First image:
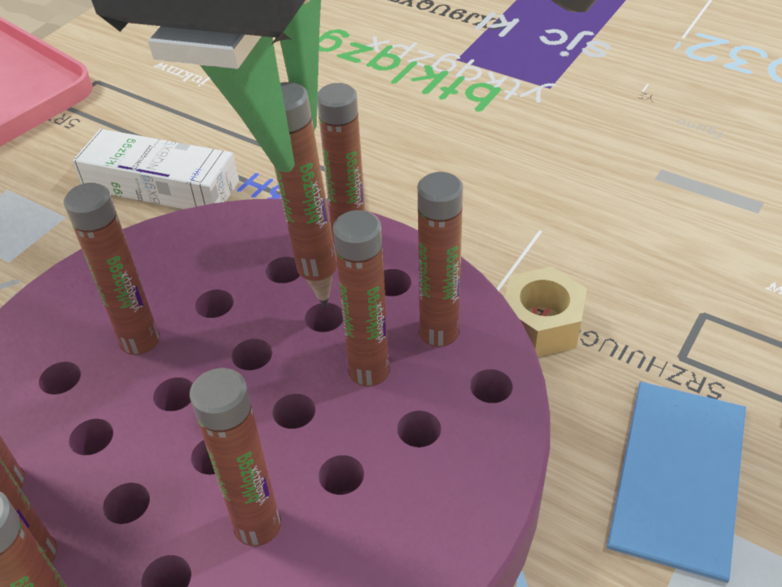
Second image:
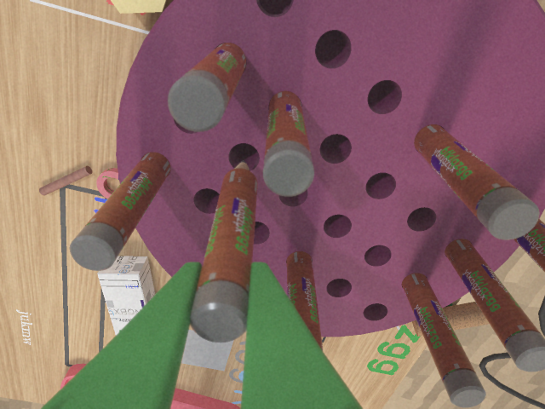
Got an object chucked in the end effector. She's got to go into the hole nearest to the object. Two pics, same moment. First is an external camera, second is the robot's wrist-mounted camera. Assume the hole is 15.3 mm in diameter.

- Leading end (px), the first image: (325, 305)
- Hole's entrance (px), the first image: (324, 317)
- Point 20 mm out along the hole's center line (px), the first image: (319, 281)
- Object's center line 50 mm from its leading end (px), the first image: (305, 207)
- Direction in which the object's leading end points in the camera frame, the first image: [0.08, 0.68, 0.73]
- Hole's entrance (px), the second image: (244, 157)
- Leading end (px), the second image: (243, 161)
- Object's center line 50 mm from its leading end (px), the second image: (234, 222)
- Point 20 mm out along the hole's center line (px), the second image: (240, 175)
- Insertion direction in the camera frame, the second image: [0.02, -0.50, 0.87]
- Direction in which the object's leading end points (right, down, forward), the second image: [0.00, -0.53, 0.85]
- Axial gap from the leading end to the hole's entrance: 8 mm
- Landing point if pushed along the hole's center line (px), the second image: (245, 155)
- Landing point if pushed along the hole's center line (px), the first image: (326, 318)
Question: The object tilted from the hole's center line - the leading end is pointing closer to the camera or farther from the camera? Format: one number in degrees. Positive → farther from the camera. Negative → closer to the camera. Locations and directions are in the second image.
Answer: -2
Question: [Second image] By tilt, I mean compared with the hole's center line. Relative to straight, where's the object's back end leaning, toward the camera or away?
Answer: It's leaning away from the camera.
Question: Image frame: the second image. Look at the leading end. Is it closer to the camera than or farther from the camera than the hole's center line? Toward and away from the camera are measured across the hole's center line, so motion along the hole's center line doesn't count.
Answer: Closer
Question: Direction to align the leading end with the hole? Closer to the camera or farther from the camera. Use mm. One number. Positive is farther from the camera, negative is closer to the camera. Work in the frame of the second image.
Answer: +1
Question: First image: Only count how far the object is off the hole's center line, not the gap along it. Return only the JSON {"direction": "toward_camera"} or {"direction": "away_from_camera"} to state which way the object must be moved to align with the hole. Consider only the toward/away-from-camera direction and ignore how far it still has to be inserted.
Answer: {"direction": "away_from_camera"}
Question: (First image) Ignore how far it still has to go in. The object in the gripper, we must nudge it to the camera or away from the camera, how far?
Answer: Away from the camera, 1 mm.
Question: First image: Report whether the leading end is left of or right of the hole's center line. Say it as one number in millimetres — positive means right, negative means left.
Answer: +1
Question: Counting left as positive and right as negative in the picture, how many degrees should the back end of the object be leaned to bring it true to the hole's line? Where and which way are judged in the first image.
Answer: -3°
